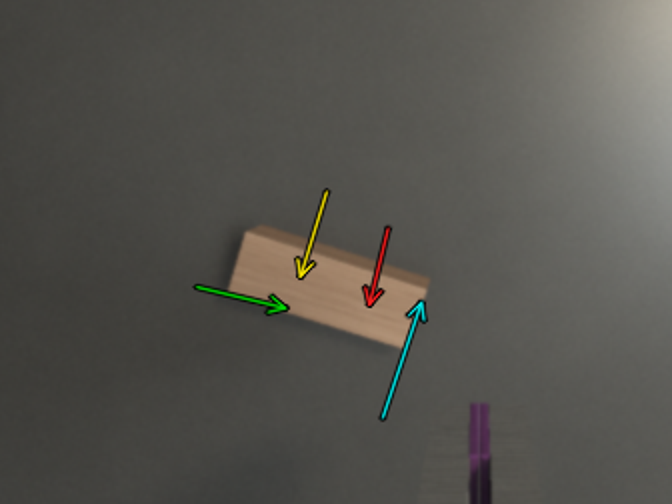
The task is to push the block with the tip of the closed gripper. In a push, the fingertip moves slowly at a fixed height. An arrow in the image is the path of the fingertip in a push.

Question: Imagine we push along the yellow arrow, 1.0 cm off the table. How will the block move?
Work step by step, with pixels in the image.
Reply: The push goes from (326, 191) to (300, 276).
In the image, it goes mostly down.
The center of mass is at (333, 285).
The push's line passes left of the center of mass.
Pushing down, left of the center of mass, turns it counterclockwise.
Answer: It slides, and turns counterclockwise by about 30° (seen from above).
